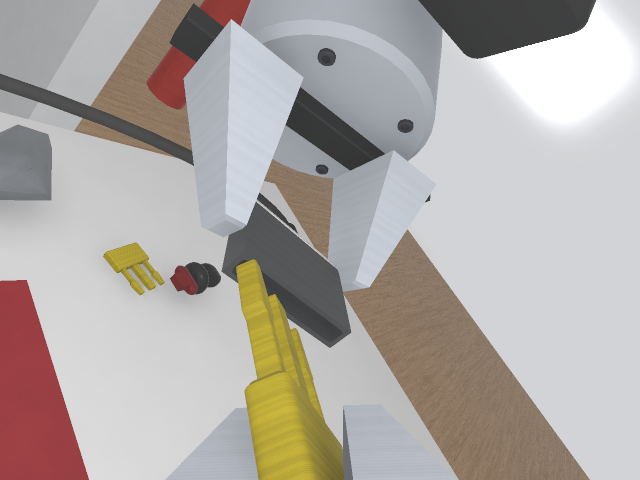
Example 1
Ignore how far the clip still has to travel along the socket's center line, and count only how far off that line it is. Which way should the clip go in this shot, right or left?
It should go right.
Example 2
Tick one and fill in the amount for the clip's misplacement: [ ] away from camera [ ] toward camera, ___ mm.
Toward camera, 5.4 mm
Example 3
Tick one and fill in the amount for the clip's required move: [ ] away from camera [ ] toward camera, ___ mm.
Away from camera, 5.4 mm
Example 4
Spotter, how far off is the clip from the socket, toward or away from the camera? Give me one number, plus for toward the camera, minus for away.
+5.4 mm
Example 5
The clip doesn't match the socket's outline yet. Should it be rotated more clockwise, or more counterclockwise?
It should be rotated more counterclockwise.
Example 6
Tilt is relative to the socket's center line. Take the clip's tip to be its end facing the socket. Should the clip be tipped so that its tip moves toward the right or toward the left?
Its tip should move toward the right.
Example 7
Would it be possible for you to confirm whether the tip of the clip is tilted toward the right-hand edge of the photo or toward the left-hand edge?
It is tilted toward the left-hand edge.
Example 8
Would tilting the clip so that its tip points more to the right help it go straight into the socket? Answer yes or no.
yes
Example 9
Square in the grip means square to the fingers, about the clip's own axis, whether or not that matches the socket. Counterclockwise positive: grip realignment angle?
-15°
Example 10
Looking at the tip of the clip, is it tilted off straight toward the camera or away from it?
Toward
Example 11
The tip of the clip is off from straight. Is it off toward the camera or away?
toward
